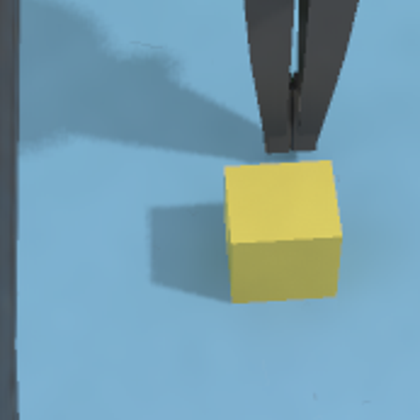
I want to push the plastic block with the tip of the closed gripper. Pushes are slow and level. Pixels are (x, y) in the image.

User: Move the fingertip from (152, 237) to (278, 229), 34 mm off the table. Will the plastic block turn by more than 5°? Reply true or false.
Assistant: true
